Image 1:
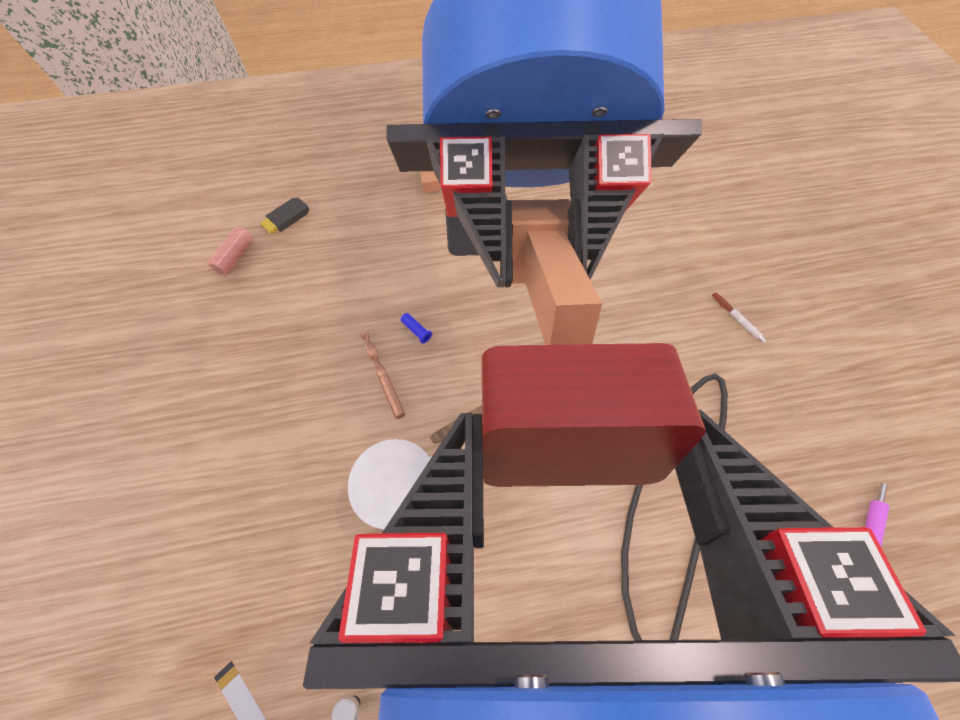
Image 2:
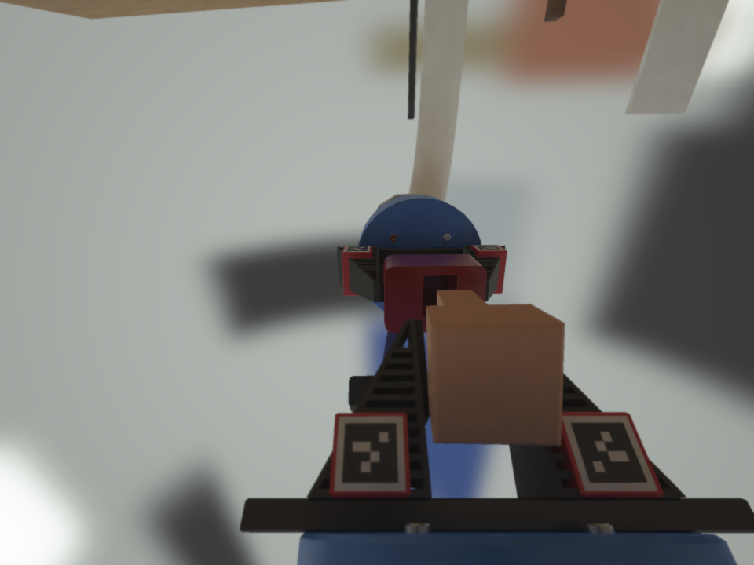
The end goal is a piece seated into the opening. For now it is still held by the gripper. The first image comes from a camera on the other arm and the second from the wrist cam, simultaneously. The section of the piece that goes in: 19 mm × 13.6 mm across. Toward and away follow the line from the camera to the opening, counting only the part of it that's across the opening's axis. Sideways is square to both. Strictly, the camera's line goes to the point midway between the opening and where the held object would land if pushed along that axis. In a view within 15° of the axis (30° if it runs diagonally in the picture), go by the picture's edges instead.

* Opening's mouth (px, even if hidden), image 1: (578, 386)
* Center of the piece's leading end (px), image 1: (574, 330)
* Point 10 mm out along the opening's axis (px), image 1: (573, 357)
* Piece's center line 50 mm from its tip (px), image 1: (541, 251)
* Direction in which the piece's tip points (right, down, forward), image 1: [0.09, 0.67, -0.74]
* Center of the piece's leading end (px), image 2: (453, 312)
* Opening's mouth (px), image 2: (440, 297)
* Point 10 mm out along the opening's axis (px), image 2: (443, 305)
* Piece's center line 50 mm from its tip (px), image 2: (478, 355)
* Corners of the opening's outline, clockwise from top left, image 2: (424, 276), (458, 276), (455, 317), (422, 317)
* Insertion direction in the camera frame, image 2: [0.01, -0.32, 0.95]
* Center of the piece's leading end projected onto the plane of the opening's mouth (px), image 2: (444, 294)
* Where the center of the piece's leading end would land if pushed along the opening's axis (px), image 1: (585, 389)

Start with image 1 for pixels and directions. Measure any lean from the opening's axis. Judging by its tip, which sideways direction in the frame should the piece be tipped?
Left

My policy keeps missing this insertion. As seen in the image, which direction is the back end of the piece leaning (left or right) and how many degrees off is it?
Left, 8 degrees

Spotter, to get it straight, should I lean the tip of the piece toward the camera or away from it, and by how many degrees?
Away from the camera, 9°

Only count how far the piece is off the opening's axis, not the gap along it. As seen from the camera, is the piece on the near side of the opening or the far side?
far

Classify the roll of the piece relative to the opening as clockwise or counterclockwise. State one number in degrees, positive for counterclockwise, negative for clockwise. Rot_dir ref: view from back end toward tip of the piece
2

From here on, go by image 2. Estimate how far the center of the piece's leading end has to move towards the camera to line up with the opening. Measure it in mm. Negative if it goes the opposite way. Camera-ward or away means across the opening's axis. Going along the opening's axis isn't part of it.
0

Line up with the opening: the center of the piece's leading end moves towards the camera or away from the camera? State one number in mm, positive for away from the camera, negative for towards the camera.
0
